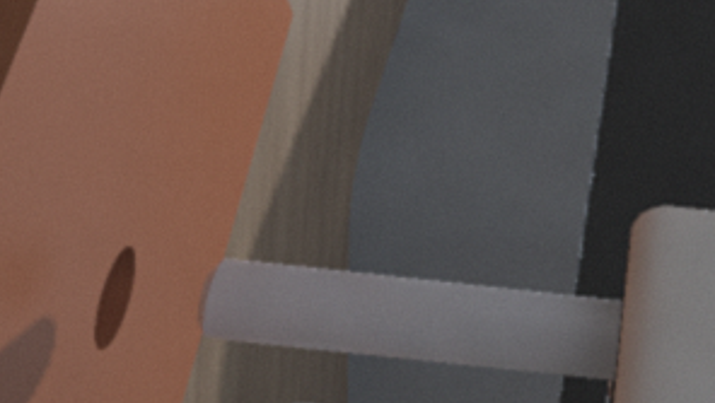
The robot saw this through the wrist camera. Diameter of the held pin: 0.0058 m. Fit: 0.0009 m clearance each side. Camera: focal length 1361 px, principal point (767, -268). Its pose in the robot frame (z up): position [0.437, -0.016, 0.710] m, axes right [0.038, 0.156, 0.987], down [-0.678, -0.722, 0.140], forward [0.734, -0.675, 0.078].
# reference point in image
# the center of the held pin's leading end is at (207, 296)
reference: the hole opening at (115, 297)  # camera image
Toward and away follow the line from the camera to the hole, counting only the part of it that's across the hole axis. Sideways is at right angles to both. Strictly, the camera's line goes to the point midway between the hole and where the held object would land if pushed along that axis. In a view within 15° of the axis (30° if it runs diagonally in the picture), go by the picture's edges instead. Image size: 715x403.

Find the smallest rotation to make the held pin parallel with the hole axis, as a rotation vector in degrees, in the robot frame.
[0, 0, 0]
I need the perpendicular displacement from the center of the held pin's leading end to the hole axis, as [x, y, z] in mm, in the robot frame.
[-0.6, -0.5, 0.0]
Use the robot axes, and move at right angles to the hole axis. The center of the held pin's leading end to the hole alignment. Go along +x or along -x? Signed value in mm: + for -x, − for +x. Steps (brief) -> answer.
Move toward the bottom of the picture ≈ 0.7 mm, along [-0.92, -0.39, 0.00]
Move to the far side ≈ 0.2 mm, along [0.39, -0.92, 0.00]
x: 0.7 × -0.92 + 0.2 × 0.39 = -0.6 mm
So: 0.6
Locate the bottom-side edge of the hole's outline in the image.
(101, 350)
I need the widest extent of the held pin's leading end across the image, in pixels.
61
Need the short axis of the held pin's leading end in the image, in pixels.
14
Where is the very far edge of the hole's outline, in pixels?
(130, 298)
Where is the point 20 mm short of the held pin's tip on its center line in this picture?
(464, 323)
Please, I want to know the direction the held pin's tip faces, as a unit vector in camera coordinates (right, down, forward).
[-0.99, -0.14, -0.08]
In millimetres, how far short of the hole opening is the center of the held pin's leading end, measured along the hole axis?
6.9 mm
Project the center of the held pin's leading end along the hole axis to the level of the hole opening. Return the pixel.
(117, 287)
